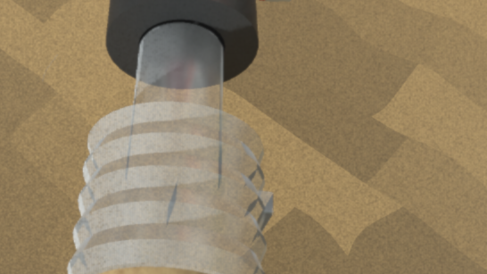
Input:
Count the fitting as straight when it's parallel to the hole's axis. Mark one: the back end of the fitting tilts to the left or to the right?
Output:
left
